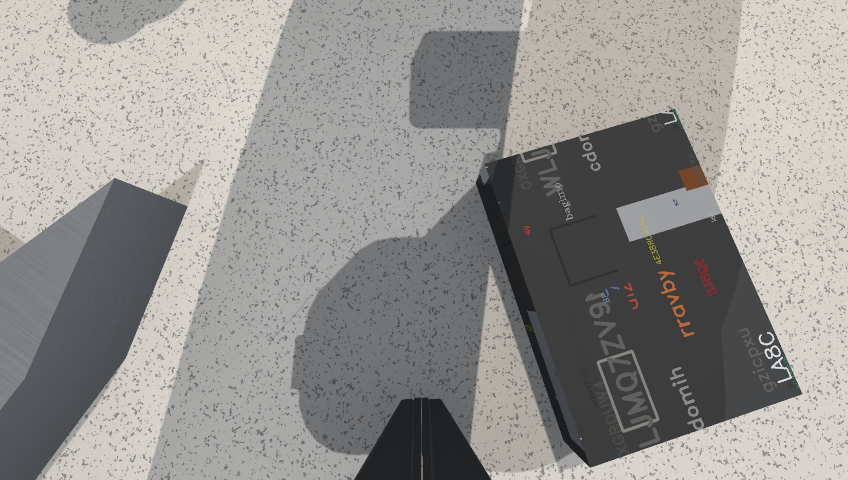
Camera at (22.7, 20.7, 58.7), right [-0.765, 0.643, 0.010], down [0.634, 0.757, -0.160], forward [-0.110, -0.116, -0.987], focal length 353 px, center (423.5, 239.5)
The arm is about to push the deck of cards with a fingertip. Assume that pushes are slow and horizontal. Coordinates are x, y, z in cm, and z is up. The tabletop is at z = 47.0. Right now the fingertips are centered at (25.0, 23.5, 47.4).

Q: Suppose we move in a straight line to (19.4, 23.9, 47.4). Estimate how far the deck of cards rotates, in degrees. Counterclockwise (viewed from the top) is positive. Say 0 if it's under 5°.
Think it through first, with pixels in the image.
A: The push goes from (421, 419) to (565, 308).
In the image, it goes mostly right.
The center of mass is at (619, 275). Projected to the push's height, it's at (611, 276).
The push's line passes through the center of mass.
Pushing right, through the center of mass, slides it with almost no turn.
Answer: 0

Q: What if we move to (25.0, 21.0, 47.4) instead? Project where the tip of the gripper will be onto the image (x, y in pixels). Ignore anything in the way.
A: (368, 352)

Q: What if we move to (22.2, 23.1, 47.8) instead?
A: (483, 347)

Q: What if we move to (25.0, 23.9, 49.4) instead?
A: (431, 458)

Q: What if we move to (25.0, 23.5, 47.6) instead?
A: (421, 421)
